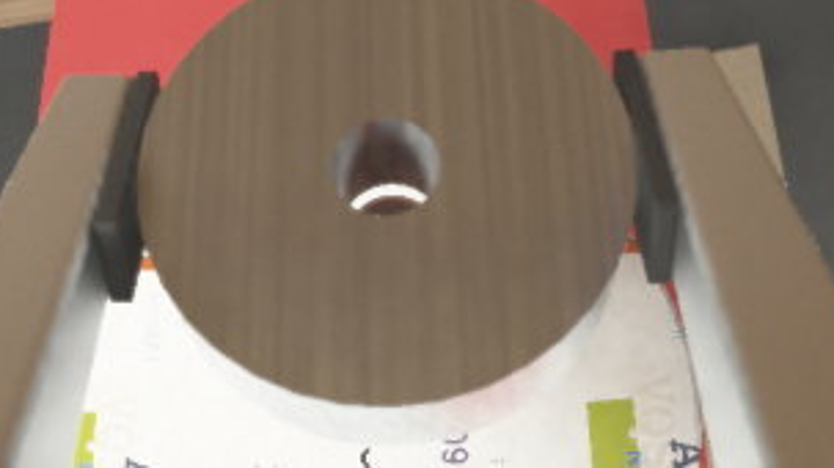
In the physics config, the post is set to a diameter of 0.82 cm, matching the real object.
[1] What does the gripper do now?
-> It's lined up and straight, so guide it straight on.

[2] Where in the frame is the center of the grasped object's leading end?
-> [391, 228]

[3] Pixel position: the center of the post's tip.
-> [391, 231]

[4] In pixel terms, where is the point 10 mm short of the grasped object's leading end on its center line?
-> [387, 183]

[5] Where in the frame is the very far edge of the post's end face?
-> [388, 200]

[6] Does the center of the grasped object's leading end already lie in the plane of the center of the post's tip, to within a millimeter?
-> Yes

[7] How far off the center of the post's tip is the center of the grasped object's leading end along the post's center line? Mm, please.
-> 0 mm

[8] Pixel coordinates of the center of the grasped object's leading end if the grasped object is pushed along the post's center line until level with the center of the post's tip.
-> [391, 230]
